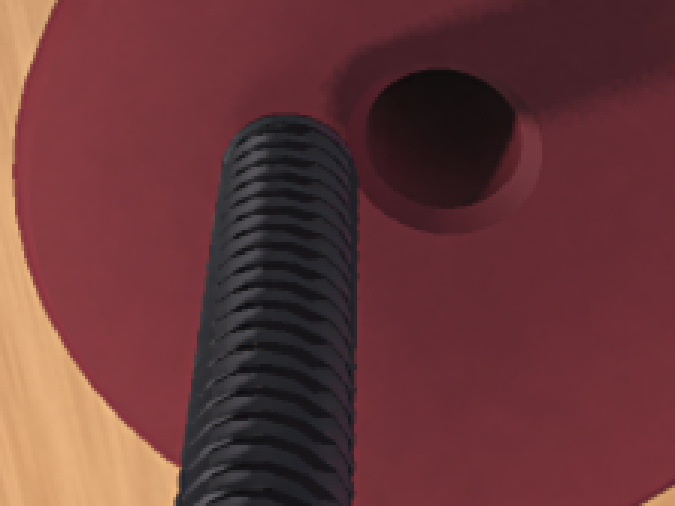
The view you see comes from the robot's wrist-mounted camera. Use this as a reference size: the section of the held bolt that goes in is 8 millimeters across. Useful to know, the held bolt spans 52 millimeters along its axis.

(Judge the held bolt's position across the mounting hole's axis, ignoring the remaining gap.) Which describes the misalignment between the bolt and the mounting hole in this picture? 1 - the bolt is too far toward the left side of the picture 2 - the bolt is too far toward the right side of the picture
1
